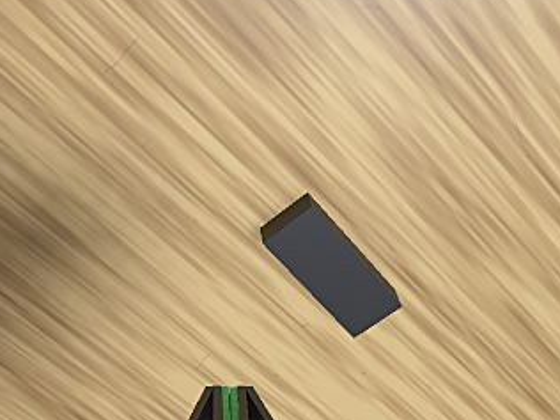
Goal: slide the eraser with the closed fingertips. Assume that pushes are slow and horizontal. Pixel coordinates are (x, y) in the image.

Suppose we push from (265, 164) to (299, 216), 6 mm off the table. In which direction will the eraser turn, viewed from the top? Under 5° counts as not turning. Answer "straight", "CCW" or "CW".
straight
